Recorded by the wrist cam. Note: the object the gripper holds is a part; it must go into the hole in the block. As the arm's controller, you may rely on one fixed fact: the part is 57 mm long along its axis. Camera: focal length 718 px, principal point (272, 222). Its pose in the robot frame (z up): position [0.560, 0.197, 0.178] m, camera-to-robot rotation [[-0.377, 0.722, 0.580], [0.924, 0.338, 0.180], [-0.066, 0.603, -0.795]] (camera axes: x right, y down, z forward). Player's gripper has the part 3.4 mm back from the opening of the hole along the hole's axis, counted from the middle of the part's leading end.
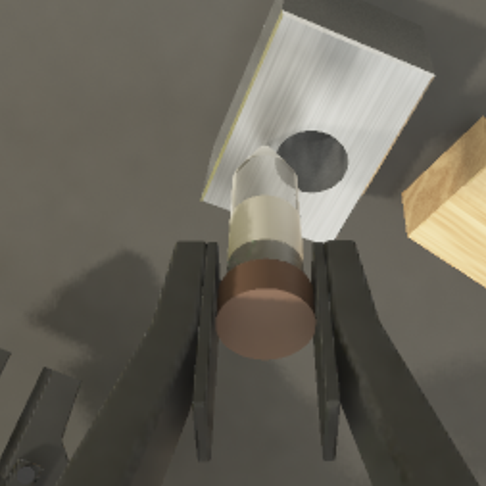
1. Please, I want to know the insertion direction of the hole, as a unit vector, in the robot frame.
[0.00, 0.00, -1.00]
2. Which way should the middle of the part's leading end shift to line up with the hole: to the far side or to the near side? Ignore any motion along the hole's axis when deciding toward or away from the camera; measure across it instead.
far side
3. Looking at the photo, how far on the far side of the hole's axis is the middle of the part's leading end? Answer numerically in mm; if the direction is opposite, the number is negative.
-3.8
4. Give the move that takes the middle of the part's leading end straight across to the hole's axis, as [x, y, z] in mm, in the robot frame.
[0.0, 12.1, 0.0]
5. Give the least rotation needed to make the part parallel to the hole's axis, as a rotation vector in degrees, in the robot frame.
[4, 1, 0]
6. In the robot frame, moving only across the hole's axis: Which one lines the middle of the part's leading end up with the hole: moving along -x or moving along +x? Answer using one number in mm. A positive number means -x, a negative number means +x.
0.0
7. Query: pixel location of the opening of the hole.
(311, 162)
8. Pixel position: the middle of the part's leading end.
(264, 152)
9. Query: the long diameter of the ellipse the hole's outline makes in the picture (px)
73 px
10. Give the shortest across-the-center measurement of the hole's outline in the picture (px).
62 px
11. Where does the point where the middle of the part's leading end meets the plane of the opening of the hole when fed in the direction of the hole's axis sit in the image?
(265, 144)
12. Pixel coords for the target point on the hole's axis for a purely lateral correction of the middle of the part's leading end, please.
(311, 170)
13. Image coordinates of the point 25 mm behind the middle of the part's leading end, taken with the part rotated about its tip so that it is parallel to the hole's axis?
(256, 214)
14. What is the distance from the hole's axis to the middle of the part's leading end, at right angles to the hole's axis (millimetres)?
12.1 mm
